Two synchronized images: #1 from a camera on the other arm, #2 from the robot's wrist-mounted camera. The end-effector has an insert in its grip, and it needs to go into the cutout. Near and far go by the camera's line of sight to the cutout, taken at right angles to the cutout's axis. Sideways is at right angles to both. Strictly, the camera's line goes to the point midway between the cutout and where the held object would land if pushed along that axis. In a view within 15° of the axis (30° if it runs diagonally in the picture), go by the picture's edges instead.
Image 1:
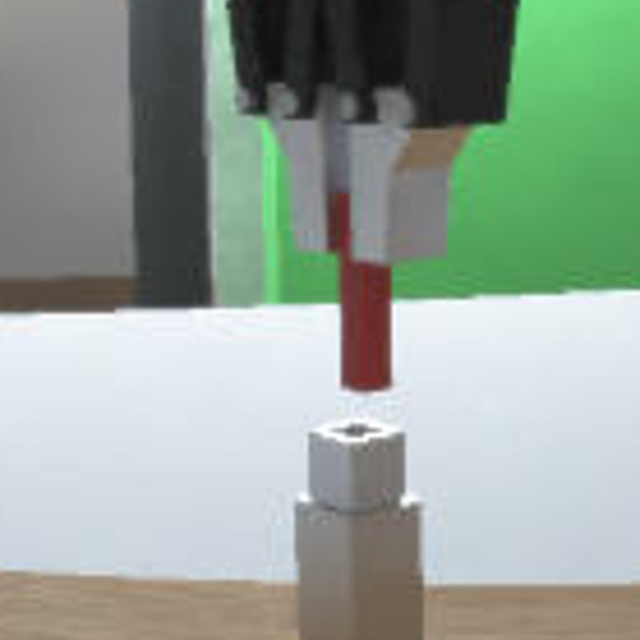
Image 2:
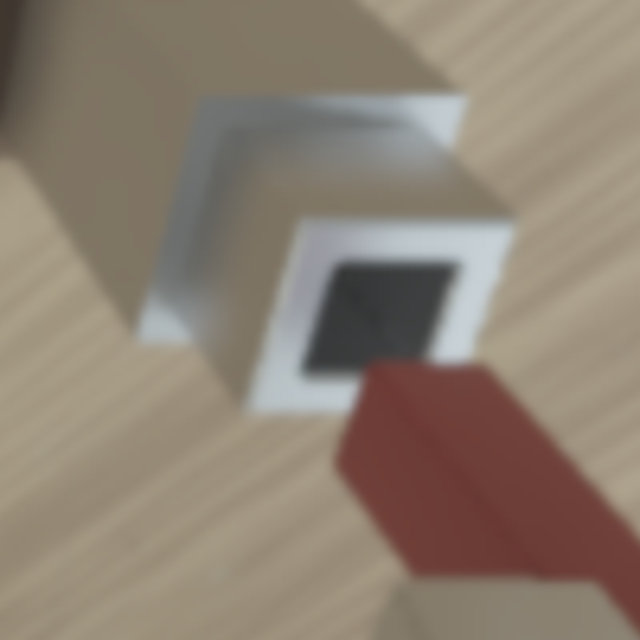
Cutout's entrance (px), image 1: (356, 430)
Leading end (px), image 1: (366, 387)
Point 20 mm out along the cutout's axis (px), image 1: (353, 322)
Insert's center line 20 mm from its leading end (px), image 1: (365, 279)
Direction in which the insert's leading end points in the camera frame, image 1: [0.01, 1.00, 0.08]
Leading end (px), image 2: (409, 417)
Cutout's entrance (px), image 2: (380, 321)
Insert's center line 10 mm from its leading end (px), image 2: (488, 515)
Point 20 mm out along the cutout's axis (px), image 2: (540, 508)
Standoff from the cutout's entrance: 7.9 mm
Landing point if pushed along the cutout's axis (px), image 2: (353, 349)
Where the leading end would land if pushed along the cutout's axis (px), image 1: (367, 429)

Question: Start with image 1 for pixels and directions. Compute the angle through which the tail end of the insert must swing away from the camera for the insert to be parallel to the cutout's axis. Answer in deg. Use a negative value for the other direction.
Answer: +0.4

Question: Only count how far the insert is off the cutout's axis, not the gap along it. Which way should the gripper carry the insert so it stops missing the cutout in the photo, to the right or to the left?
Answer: It should carry it to the left.
